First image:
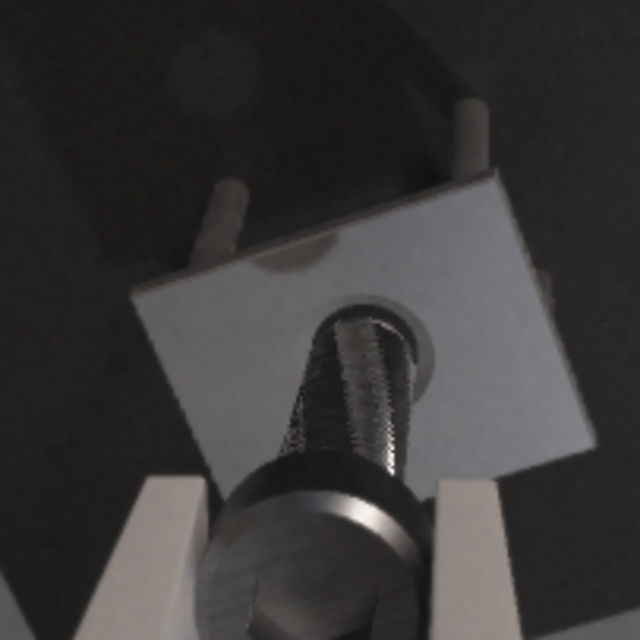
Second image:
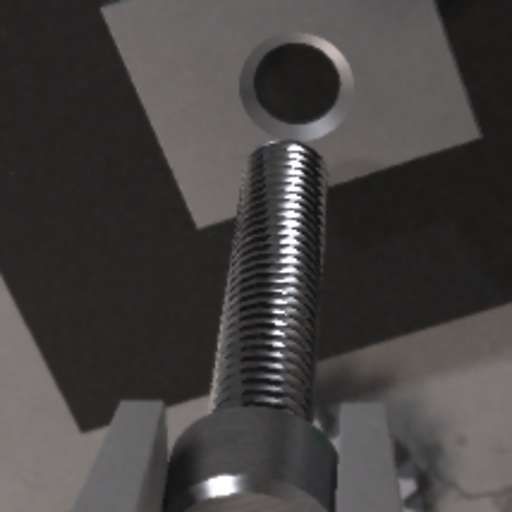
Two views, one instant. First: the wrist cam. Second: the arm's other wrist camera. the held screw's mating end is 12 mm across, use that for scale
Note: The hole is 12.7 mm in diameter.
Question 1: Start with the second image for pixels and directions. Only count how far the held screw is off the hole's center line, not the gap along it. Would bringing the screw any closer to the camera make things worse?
No
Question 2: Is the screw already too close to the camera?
No
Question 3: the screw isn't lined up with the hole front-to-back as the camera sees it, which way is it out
back, away from the camera
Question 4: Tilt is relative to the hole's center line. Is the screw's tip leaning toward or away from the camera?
It's leaning toward the camera.
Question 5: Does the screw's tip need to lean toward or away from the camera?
It needs to lean away from the camera.
